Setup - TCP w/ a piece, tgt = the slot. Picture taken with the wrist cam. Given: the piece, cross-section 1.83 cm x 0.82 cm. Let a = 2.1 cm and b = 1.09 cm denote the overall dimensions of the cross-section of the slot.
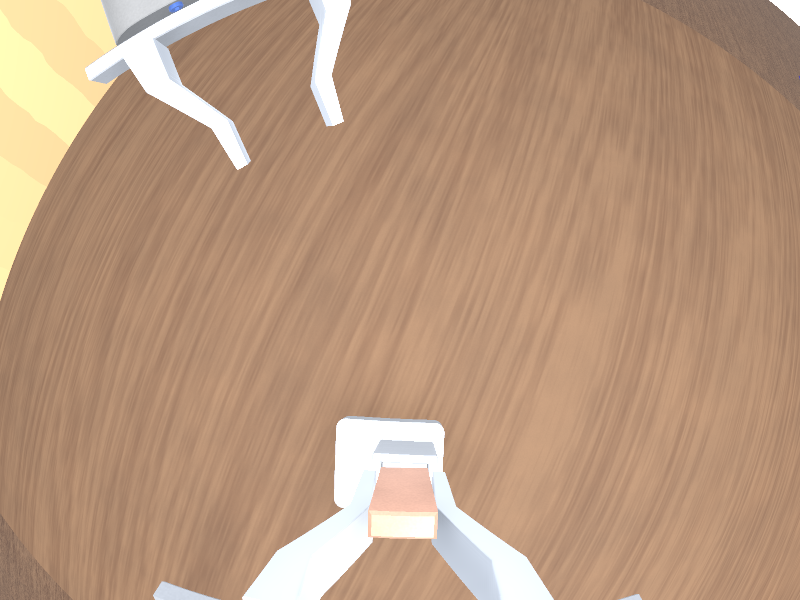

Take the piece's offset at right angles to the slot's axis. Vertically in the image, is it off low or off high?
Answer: High
